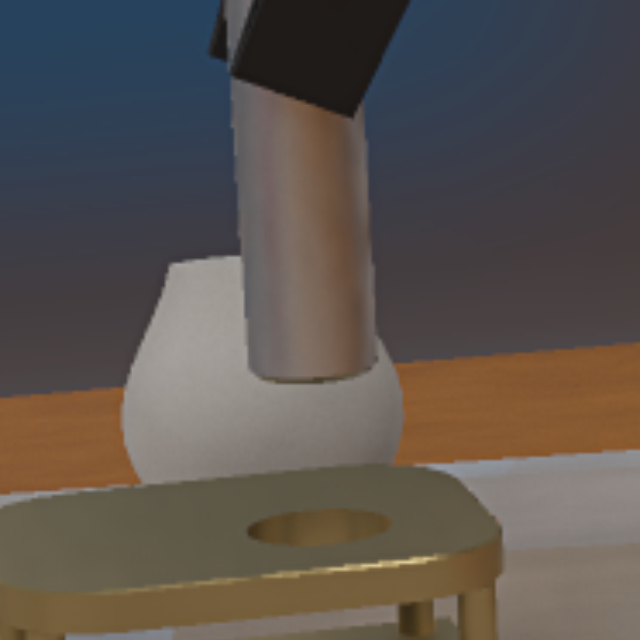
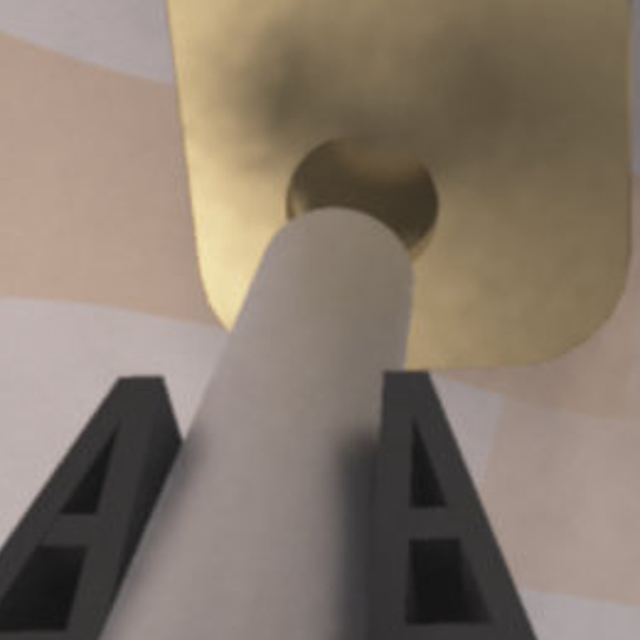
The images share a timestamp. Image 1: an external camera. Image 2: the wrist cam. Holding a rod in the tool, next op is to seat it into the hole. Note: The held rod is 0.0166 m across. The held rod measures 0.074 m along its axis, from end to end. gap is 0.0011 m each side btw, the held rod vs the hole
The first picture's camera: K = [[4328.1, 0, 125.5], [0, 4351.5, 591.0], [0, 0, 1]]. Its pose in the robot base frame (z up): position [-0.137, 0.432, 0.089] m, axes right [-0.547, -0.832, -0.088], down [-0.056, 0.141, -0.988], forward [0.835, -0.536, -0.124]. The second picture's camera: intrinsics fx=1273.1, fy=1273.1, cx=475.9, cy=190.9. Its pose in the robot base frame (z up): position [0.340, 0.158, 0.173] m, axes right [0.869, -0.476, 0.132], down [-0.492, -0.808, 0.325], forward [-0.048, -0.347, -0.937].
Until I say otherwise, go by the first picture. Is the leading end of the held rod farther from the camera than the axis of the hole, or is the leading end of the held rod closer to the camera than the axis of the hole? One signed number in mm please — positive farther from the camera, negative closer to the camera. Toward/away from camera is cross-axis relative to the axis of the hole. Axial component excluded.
-0.8

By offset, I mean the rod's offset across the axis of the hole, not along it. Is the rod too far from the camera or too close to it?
Too close to the camera, by 0.8 mm.
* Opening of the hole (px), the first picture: (319,527)
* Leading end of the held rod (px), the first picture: (313,371)
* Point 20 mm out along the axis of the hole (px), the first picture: (310,376)
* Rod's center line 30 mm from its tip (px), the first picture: (299,138)
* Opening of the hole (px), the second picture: (362,208)
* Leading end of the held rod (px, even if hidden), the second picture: (337,277)
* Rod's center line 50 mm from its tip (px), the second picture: (262,560)
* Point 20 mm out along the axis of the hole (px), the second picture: (345,272)
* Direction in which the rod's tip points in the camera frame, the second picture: [0.00, -0.33, 0.94]
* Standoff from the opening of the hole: 20.7 mm
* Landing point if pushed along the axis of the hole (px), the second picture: (355,210)
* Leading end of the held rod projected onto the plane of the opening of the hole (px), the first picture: (323,528)

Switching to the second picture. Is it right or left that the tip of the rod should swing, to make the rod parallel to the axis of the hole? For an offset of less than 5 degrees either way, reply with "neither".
neither

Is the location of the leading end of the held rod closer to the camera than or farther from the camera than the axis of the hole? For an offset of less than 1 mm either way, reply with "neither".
neither

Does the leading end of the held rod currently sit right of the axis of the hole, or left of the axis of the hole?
Left
